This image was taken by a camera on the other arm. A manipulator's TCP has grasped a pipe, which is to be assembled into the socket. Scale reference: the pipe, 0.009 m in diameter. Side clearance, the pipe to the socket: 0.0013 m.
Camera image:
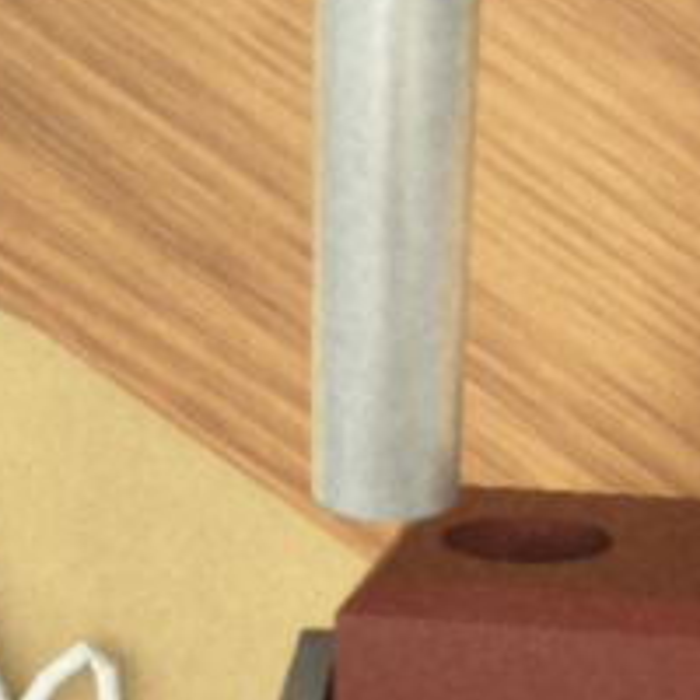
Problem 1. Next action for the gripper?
Tilt the pipe's back end 11 degrees further from the camera, pivoting on its tip. Shift the pipe 0.009 m to the right and 0.009 m further from the camera. Then guide it straight in.
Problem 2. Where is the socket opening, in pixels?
(526, 538)
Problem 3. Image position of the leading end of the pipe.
(385, 488)
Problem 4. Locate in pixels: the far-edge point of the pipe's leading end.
(389, 457)
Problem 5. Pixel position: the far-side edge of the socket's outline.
(523, 515)
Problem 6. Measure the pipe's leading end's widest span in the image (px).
148 px
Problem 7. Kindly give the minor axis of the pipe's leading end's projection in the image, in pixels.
64 px
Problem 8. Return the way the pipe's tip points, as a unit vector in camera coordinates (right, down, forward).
[-0.06, 0.90, 0.44]
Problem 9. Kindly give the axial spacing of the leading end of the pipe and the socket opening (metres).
0.006 m
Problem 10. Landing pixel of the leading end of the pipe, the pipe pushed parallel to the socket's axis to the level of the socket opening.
(385, 575)
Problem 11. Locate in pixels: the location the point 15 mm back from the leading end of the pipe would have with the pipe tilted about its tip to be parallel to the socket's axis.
(387, 239)
